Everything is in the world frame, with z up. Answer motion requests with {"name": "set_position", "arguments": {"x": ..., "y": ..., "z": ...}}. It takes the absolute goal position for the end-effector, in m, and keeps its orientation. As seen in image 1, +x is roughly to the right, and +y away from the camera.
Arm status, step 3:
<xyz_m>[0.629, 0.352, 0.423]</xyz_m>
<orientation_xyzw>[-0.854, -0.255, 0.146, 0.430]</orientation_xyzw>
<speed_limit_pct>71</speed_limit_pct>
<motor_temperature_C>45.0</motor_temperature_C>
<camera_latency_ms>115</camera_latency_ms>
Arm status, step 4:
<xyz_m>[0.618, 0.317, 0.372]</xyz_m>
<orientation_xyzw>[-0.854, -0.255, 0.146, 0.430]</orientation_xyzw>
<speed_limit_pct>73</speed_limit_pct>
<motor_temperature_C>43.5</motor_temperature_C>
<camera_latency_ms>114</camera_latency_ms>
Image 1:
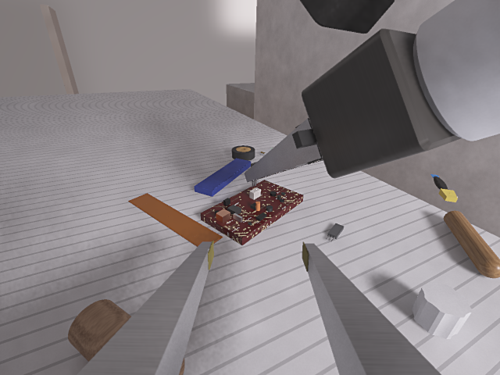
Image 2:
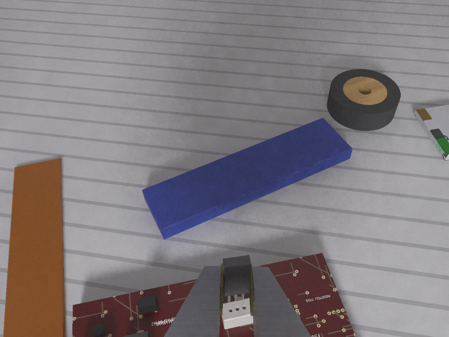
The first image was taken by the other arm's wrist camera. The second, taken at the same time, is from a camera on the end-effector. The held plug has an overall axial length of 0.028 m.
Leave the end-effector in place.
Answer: {"name": "set_position", "arguments": {"x": 0.618, "y": 0.317, "z": 0.372}}
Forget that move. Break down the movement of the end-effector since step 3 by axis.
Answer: [-0.011, -0.035, -0.051]
